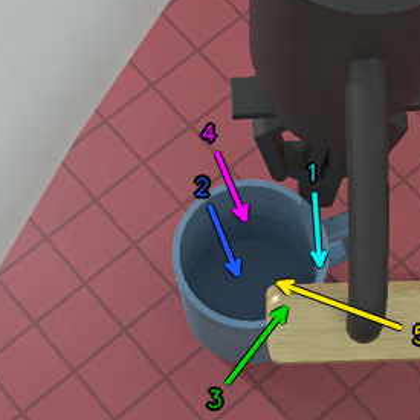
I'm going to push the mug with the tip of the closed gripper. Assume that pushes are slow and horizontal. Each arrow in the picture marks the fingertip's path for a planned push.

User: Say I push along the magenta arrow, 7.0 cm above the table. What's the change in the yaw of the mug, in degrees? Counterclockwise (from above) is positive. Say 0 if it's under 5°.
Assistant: 0
